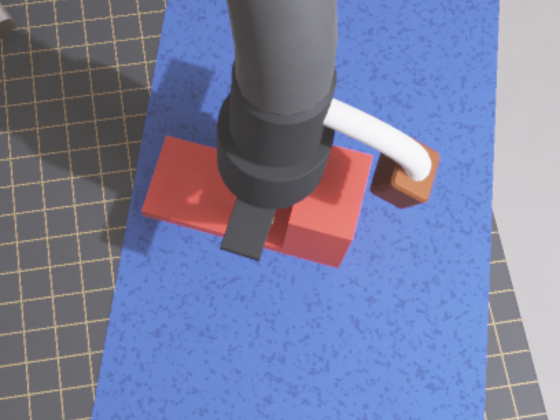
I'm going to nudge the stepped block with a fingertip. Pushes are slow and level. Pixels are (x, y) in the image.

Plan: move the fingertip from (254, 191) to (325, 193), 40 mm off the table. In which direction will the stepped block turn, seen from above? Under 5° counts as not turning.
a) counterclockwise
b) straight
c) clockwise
b
